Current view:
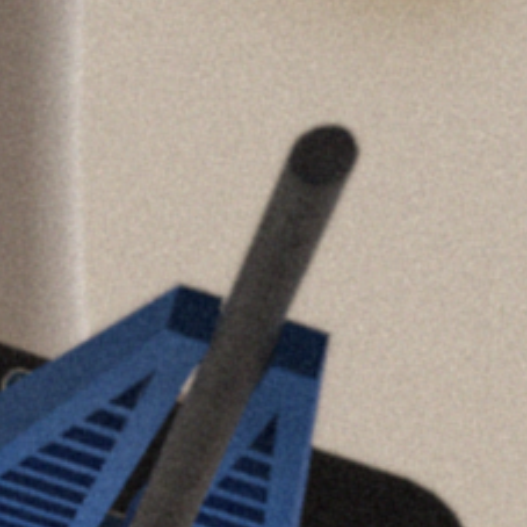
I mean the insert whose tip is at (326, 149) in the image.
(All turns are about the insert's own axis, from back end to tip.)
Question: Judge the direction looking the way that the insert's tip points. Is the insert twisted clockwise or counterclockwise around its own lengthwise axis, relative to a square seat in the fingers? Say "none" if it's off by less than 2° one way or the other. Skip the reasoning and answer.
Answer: counterclockwise
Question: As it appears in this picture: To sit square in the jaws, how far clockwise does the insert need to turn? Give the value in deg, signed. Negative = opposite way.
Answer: -18
